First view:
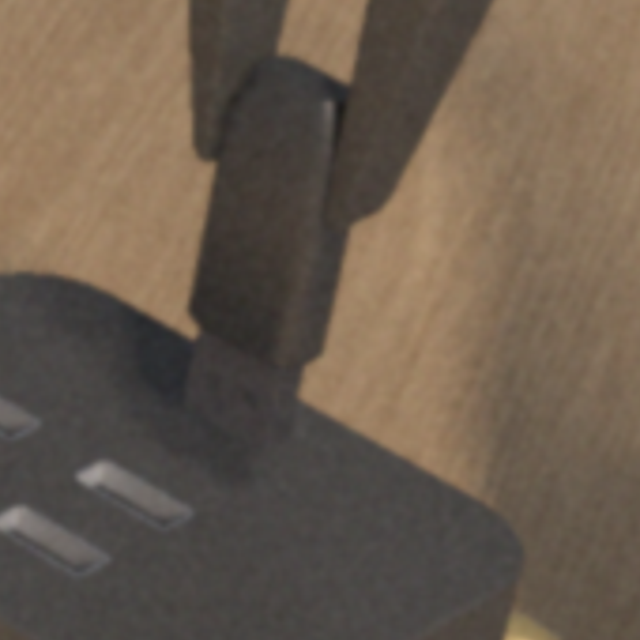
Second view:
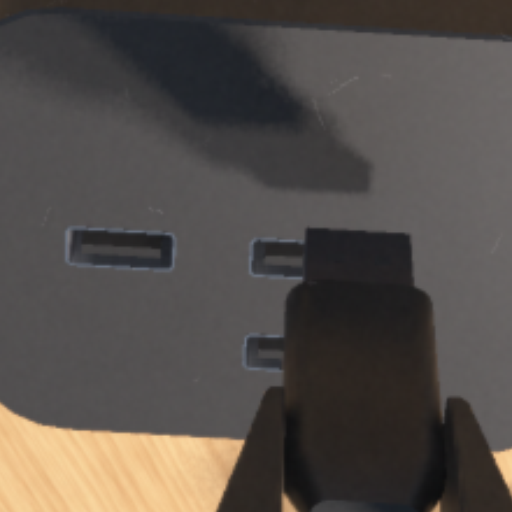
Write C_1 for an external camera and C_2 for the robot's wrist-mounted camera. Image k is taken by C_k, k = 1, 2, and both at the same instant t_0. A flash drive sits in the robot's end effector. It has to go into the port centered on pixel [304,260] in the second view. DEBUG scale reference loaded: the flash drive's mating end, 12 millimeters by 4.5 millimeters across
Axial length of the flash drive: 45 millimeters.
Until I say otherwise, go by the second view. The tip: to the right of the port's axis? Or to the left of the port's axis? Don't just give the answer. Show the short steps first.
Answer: Tip at (356, 245), port at (304, 260)
Gap along the axis ≈ 8.8 mm
Pushed straight in, it lands at (355, 201)
Its miss has a component of 51.4 px to the right
Scale that way ≈ 8.36 px/mm
Offset = 51.4 / 8.36 = 6.1 mm
Final answer: right
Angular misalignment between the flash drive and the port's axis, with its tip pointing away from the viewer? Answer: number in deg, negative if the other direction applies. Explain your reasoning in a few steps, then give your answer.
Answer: If it were straight, the flash drive would be seen about 36° from end-on
It's seen about 36° from end-on
Its tail end leans 36 - 36 = 0°
Final answer: 0
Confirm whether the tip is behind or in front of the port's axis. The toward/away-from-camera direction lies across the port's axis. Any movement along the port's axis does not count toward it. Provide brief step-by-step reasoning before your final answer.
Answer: The second view: tip at (356, 245), port at (304, 260)
The first view: tip at (235, 424), port at (134, 495)
Let g be the gap along the axis, d the offset away from the second view's camera, and s the offset to the right in the second view
s ≈ 6.1 mm
In the second view it looks -1.8 mm out along the axis: 0.59 g + 0.8 d - 0.02 s = -1.8
In the first view it looks 9.9 mm out along the axis: 0.84 g - 0.48 d - 0.26 s = 9.9
Solving: g = 8.8 mm, d = -8.6 mm
Final answer: in front
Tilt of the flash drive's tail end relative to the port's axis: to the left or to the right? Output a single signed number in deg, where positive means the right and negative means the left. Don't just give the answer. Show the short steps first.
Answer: Tip at (356, 245)
30 mm back along its center line: (361, 419)
If it were straight, that would be at (361, 419)
The difference has a component of 0.0 px to the right
At about 9.9 px/mm, that's 0.0 / 9.9 = 0.0 mm
Its tail end leans asin(0.0 / 30) = 0° that way
Final answer: 0
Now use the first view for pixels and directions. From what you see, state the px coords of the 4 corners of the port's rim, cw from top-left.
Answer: (75, 477), (105, 461), (192, 512), (163, 528)
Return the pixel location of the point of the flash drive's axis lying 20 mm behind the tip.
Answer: (267, 273)
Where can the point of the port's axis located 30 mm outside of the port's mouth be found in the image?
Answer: (179, 269)
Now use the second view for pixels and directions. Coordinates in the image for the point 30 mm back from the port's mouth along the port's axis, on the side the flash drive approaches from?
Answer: (302, 424)
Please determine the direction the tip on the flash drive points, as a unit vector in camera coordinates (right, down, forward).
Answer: [0.02, -0.64, 0.77]
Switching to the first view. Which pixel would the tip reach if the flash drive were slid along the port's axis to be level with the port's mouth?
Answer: (221, 489)
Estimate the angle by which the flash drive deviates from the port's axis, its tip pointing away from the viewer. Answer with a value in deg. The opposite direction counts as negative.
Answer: 0
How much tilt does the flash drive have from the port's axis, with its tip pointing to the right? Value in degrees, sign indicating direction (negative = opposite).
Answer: 0
